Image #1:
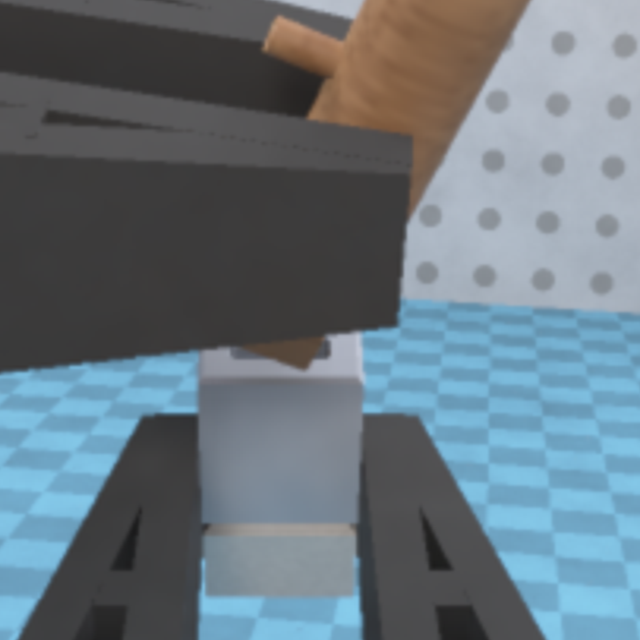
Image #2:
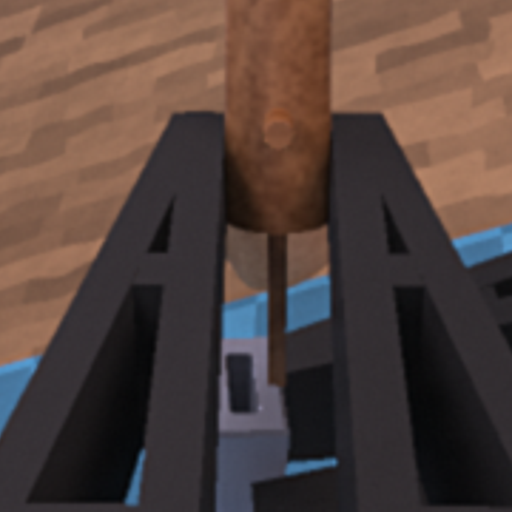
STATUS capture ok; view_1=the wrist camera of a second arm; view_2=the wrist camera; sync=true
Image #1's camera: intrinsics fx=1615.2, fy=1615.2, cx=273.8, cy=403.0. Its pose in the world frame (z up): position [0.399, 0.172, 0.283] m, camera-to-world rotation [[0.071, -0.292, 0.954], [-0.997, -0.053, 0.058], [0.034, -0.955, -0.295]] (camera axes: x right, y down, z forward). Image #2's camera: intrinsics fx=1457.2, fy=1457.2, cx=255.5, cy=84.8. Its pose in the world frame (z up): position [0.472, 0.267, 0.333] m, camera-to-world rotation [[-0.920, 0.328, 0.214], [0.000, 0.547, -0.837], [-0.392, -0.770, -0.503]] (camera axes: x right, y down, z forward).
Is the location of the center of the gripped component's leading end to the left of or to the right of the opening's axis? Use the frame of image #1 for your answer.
left
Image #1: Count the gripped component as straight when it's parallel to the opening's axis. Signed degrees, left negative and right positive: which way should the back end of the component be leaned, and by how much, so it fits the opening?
-22°
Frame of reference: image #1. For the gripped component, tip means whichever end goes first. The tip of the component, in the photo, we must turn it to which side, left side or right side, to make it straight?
right
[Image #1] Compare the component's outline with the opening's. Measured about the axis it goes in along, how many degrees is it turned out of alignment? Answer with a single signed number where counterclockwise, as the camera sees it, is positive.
-5 degrees
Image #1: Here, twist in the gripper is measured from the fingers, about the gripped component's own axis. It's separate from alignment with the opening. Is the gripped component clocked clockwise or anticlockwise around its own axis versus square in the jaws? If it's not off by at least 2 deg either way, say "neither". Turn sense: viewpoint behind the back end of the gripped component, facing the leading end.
neither
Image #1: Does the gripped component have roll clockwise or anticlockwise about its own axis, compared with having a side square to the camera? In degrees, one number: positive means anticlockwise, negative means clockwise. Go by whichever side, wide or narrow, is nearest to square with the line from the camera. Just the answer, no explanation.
12
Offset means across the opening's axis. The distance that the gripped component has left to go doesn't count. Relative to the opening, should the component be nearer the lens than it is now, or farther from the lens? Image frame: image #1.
Farther
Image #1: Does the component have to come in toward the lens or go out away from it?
out
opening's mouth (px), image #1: (280, 348)
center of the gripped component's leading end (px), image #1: (266, 350)
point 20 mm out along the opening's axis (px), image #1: (281, 100)
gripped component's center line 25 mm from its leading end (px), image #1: (422, 44)
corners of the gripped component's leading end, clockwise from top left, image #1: (225, 328), (308, 359), (307, 373), (222, 342)
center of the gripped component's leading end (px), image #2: (276, 371)
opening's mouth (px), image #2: (241, 382)
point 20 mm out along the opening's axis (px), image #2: (251, 191)
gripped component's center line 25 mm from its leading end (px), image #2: (278, 72)
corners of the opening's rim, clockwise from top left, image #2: (225, 353), (252, 352), (259, 413), (230, 413)
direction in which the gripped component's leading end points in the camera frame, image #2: [0.00, 0.98, 0.20]
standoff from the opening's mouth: 2 mm
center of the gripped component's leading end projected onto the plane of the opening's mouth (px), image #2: (275, 390)
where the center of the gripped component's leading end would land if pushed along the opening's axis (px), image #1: (266, 373)
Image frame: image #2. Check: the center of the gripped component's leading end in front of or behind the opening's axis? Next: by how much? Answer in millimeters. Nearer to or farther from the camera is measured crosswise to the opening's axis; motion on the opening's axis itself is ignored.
in front, 1 mm
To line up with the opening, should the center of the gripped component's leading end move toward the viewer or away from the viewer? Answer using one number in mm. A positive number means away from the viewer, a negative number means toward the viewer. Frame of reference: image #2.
1
